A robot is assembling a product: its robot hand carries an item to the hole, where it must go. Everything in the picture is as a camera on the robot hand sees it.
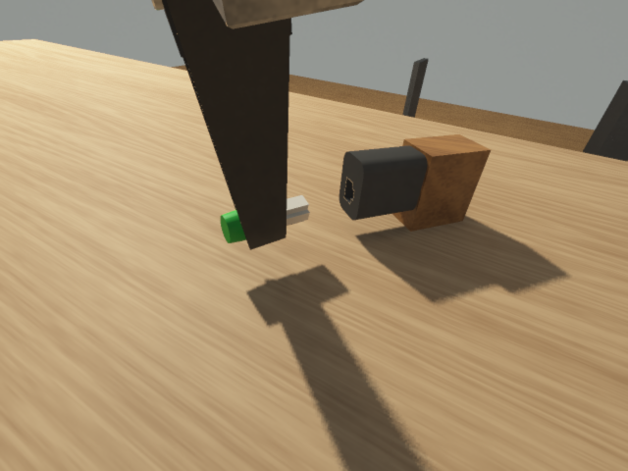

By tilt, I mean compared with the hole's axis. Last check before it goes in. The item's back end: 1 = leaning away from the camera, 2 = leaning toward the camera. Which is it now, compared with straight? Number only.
2

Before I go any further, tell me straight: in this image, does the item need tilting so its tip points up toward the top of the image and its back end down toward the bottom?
No

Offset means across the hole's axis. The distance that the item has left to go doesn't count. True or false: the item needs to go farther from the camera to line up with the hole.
True

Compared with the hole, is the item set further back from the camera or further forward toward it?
Further forward

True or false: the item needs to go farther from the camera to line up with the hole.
True

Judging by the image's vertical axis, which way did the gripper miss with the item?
Down

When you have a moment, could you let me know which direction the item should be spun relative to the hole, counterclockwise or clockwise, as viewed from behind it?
Counterclockwise

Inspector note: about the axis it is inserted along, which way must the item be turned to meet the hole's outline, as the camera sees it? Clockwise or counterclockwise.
counterclockwise

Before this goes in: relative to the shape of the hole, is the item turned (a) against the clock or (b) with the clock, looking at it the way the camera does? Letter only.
b
